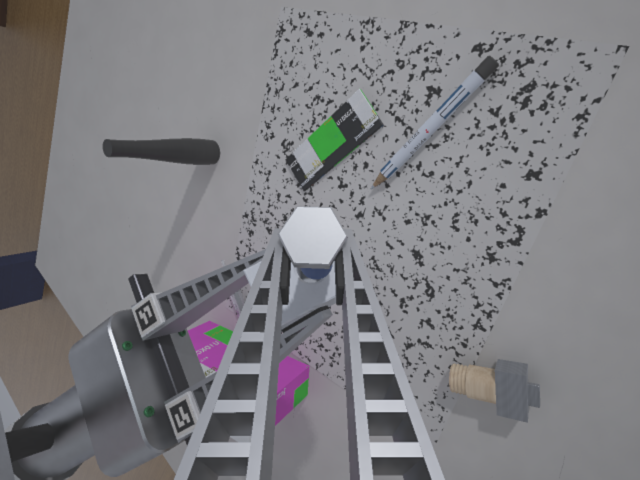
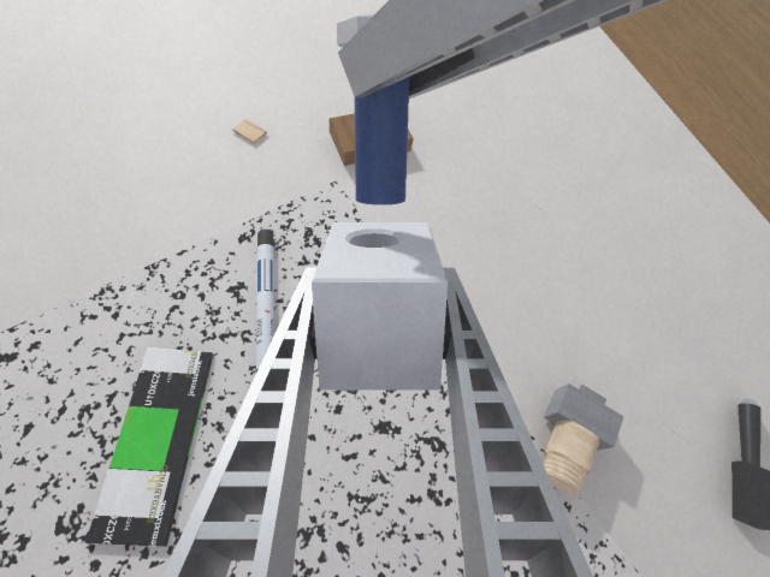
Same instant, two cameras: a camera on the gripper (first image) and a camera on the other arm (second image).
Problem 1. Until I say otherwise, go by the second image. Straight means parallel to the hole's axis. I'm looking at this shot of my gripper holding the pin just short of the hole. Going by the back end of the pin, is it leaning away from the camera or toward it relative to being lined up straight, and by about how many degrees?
Away from the camera, 2°
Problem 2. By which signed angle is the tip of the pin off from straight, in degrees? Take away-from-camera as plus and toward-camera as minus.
-2°
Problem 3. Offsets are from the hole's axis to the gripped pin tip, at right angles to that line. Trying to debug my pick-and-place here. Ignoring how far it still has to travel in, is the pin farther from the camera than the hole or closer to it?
Farther
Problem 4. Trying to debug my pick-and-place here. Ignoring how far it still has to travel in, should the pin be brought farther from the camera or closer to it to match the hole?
Closer
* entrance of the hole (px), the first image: (311, 266)
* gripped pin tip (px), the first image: (316, 263)
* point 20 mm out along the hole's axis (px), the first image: (307, 256)
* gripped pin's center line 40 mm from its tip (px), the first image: (312, 235)
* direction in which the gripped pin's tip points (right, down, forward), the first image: [0.02, 0.29, 0.96]
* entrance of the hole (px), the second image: (374, 237)
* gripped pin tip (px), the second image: (380, 199)
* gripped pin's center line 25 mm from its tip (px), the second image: (381, 95)
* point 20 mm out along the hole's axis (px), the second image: (373, 160)
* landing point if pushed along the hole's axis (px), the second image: (380, 235)
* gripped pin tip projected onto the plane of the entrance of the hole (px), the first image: (317, 267)
